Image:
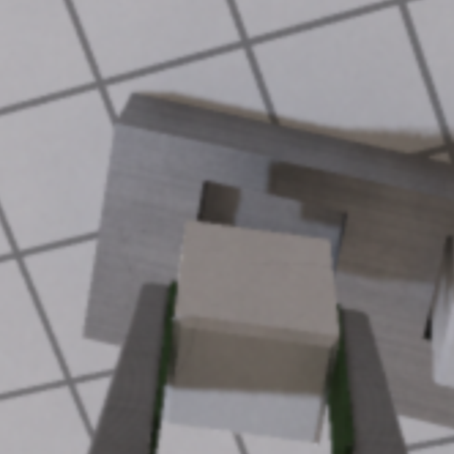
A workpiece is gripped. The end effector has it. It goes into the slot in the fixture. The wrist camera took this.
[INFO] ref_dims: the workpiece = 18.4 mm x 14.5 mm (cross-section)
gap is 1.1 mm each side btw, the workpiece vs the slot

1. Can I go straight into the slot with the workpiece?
Not yet. Tilt the workpiece's back end 7 deg left, pivoting on its leading end. Shift the workpiece 1.2 mm right and 4.4 mm farther from the camera. Then push it straight in.
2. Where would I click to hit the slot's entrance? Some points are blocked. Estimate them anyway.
[265, 248]
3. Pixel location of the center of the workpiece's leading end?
[250, 275]
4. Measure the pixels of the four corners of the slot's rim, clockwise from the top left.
[203, 179], [348, 212], [326, 315], [185, 282]
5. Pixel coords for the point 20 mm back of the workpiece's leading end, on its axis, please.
[248, 384]
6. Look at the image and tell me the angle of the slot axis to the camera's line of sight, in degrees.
33 deg
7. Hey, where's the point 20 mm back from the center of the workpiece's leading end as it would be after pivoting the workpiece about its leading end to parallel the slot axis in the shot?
[226, 379]
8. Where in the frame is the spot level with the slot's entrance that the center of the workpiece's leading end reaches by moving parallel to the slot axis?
[262, 219]
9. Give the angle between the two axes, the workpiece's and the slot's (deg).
7 deg
